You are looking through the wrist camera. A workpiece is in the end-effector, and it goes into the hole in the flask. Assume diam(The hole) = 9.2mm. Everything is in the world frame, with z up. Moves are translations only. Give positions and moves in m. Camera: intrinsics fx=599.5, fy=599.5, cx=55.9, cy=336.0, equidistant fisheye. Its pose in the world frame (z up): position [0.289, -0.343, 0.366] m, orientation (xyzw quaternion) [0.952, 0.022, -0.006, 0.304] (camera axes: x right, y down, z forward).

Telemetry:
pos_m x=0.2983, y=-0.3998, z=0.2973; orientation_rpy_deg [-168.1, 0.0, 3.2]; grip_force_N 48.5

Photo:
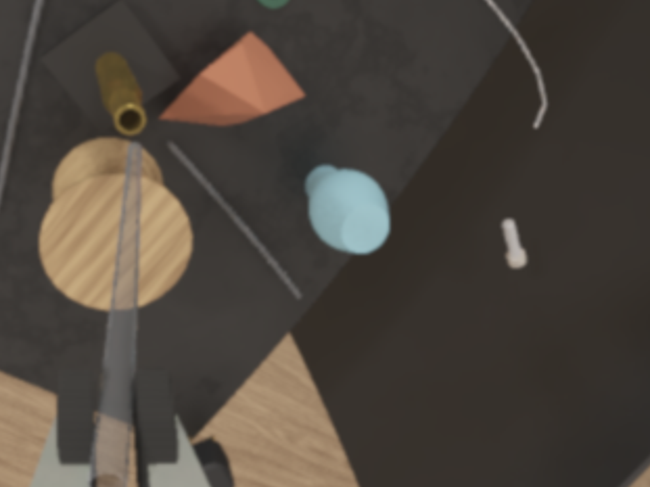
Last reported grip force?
48.5 N

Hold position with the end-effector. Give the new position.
x=0.2983, y=-0.3998, z=0.2973

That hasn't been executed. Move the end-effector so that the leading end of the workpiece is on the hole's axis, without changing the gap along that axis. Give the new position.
x=0.2985, y=-0.3956, z=0.2973
